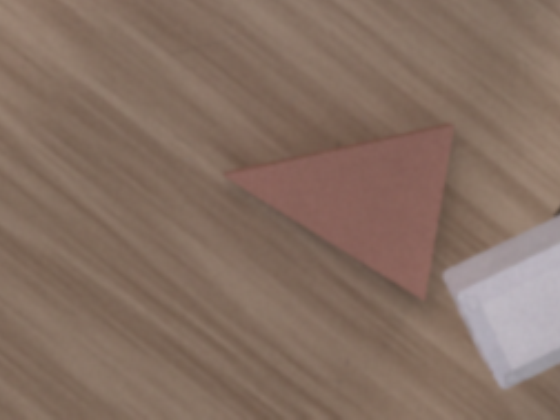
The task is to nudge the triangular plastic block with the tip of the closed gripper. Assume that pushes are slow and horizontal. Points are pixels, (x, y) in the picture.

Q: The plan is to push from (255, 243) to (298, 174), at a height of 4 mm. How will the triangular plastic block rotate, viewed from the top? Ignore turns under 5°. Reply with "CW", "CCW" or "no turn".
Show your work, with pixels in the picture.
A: In the picture, it goes mostly up.
The center of mass is at (365, 198).
The push's line passes left of the center of mass.
Pushing up, left of the center of mass, turns it clockwise.
Answer: CW
